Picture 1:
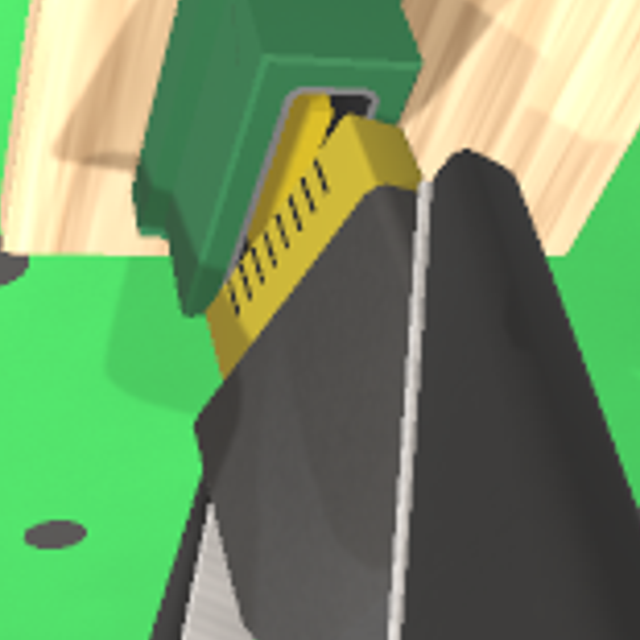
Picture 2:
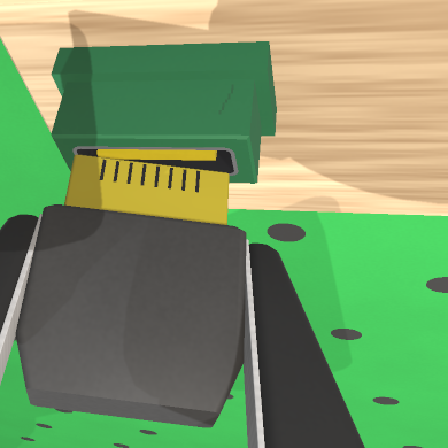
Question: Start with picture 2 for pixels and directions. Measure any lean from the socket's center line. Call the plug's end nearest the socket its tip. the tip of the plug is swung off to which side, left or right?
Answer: left
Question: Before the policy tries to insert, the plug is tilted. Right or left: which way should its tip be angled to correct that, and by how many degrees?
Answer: Right, 3 degrees
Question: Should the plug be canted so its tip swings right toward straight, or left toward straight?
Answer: Right
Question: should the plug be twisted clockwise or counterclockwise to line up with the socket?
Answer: counterclockwise
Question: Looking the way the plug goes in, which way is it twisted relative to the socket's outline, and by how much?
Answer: Clockwise, 16°
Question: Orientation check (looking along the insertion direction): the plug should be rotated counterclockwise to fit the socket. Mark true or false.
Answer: True
